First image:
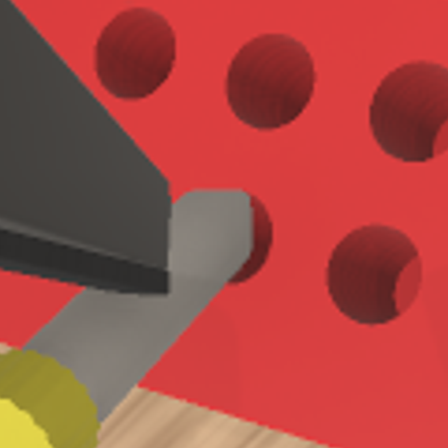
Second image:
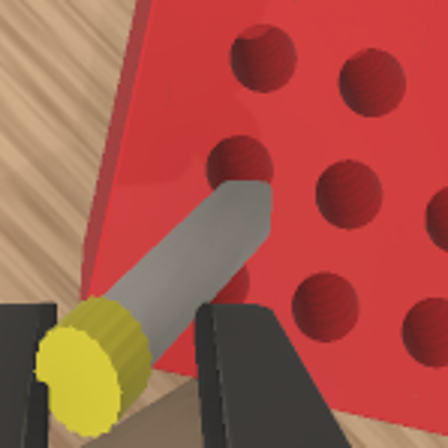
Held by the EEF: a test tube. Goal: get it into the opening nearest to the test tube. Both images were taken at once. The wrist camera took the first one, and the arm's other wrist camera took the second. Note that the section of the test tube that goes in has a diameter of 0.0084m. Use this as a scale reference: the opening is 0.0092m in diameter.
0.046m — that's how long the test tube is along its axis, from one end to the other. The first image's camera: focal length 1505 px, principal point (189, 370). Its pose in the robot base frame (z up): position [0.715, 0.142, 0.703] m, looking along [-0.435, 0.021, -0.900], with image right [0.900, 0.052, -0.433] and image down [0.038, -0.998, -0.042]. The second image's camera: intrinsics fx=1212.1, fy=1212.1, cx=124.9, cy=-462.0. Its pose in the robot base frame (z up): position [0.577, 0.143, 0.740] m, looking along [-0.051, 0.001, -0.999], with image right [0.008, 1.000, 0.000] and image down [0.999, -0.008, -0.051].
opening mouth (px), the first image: (229, 237)
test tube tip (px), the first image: (240, 200)
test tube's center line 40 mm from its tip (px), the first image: (38, 410)
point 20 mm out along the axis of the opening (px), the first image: (132, 208)
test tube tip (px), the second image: (264, 189)
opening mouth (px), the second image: (239, 169)
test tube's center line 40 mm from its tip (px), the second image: (110, 347)
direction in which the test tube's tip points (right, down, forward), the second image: [0.51, 0.04, 0.86]
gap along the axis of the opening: 1.7 mm
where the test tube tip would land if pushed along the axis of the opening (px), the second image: (263, 183)
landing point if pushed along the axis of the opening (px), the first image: (248, 203)

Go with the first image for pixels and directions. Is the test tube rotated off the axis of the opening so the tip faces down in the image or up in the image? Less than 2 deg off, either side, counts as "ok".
up

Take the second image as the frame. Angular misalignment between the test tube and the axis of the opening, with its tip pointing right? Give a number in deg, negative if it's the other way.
30
